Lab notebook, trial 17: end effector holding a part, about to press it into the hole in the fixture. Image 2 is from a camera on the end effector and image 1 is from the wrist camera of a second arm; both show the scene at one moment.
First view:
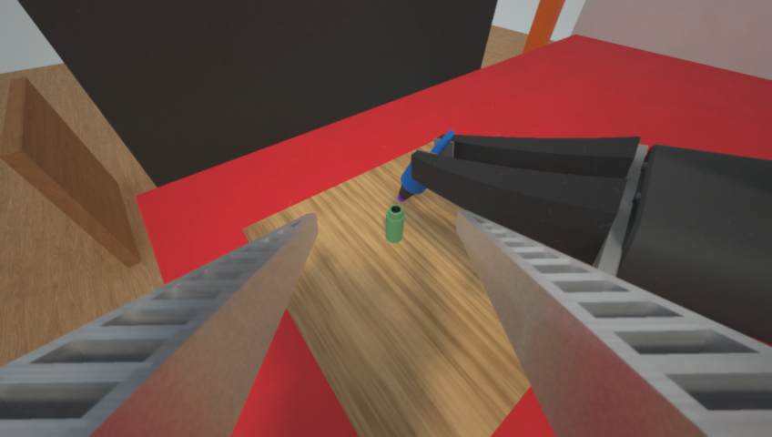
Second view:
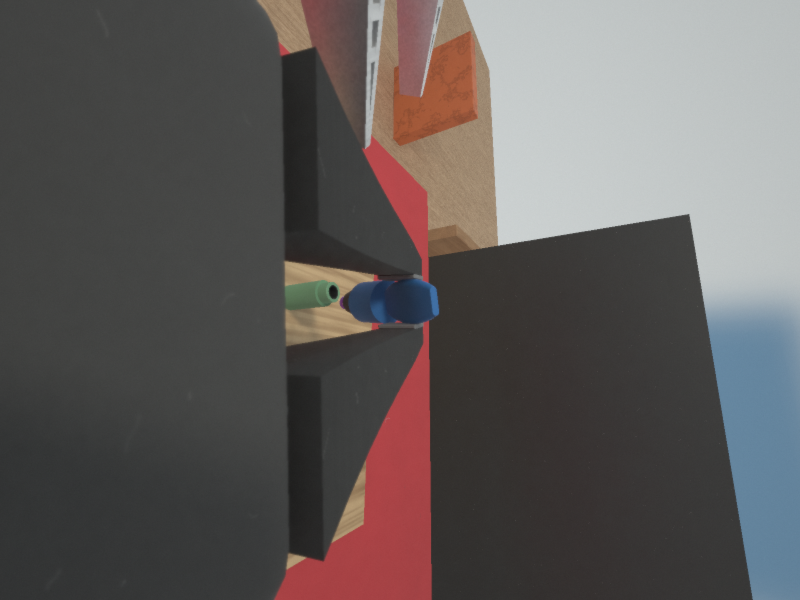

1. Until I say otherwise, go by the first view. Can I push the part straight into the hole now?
Not yet. Swing the part's rear end 20.6 degrees left and 10.1 degrees away from the camera, pivoting on its leading end. Shift the part 4.3 mm left and 5.9 mm toward the camera. Then push it straight in.
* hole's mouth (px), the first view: [395, 209]
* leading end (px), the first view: [401, 198]
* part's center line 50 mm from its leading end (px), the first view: [428, 162]
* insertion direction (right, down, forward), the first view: [-0.02, 0.69, 0.72]
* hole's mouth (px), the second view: [333, 292]
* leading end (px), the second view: [345, 302]
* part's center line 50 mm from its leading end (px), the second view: [394, 301]
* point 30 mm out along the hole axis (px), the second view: [373, 286]
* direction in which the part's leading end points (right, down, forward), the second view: [-0.62, 0.01, 0.79]
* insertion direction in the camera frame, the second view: [-0.87, 0.09, 0.49]
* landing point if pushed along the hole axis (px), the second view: [334, 303]
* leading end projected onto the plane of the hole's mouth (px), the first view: [400, 204]
